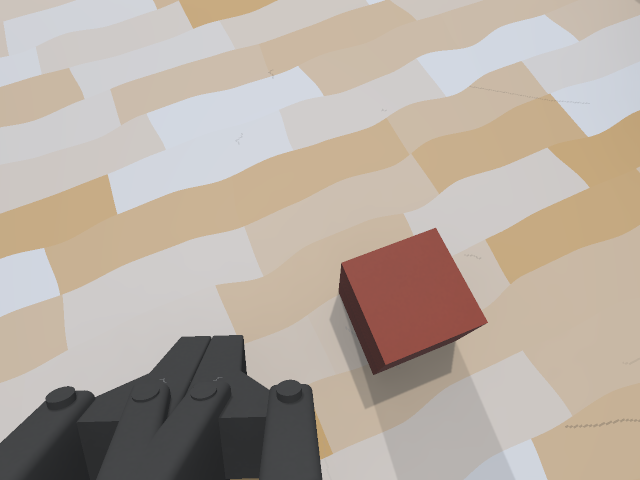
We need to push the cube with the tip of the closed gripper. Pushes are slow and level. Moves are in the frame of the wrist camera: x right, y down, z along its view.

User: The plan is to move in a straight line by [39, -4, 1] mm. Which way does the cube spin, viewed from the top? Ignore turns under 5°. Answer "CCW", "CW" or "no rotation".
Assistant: CCW
